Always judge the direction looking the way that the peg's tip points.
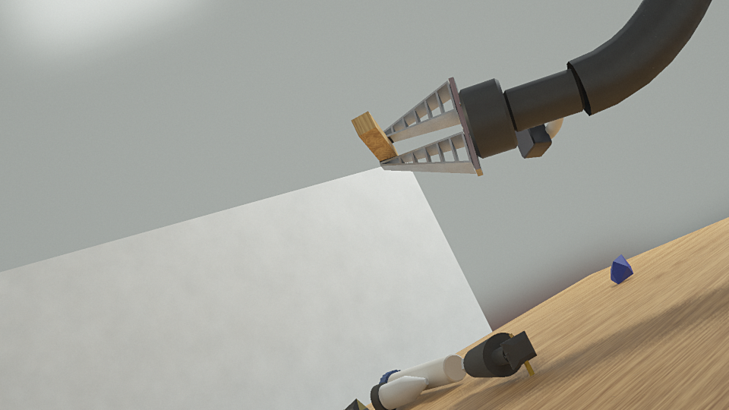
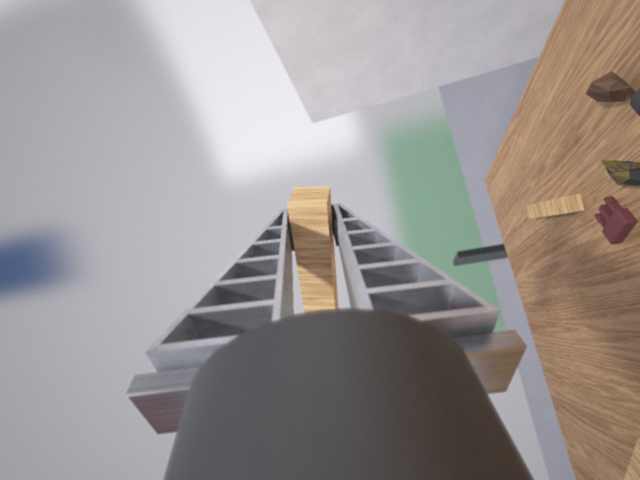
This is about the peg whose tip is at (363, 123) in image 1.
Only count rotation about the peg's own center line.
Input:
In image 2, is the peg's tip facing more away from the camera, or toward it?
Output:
away
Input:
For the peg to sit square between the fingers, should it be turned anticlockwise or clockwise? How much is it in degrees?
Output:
10.9 deg anticlockwise
